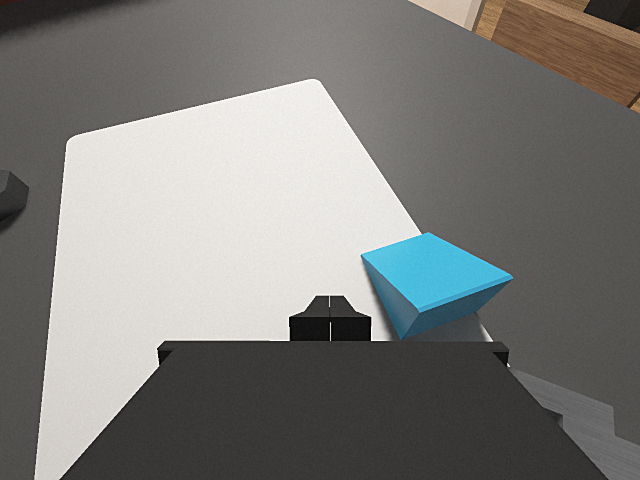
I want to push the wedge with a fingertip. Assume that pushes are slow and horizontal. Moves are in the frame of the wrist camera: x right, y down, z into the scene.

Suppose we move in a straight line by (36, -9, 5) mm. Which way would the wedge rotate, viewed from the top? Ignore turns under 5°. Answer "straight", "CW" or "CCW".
straight

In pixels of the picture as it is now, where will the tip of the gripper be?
(399, 291)

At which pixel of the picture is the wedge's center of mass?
(428, 283)
